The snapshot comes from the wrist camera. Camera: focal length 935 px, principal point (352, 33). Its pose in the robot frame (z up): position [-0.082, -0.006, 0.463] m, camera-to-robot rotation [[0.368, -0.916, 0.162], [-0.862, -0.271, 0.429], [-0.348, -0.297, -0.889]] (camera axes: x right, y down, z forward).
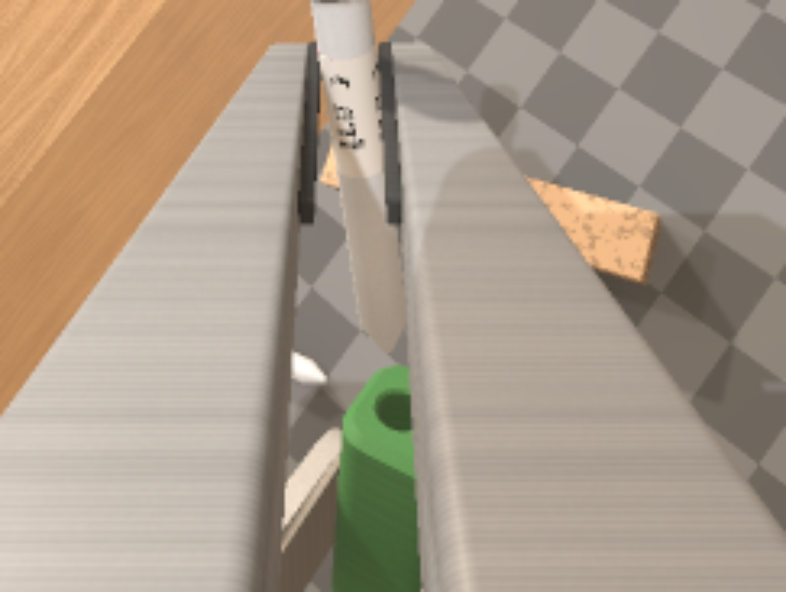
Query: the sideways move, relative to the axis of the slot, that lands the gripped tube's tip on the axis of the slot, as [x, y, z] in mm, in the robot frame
[2.5, -2.3, -3.0]
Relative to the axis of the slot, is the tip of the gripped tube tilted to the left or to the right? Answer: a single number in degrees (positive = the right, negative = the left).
9.0
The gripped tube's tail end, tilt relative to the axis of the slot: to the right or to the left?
left
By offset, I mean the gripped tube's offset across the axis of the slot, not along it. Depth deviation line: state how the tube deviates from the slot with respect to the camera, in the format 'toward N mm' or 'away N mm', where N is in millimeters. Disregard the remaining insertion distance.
toward 2.7 mm
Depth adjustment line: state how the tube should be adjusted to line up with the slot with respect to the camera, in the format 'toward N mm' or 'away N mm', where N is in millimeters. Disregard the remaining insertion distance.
away 2.7 mm
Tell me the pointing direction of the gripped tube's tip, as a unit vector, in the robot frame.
[-0.66, -0.11, -0.74]
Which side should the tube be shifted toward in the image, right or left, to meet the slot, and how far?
Right, 3.7 mm
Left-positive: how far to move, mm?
-3.7 mm
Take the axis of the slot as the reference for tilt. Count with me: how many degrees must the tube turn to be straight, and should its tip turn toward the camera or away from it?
4.6 degrees, toward the camera.
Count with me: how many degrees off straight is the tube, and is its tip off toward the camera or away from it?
4.6 degrees, away from the camera.
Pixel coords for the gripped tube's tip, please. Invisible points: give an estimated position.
(387, 348)
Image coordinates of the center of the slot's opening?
(401, 409)
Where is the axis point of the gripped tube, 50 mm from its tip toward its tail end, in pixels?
(356, 118)
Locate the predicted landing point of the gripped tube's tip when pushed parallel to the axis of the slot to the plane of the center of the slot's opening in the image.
(380, 418)
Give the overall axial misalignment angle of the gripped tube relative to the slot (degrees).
10.1°
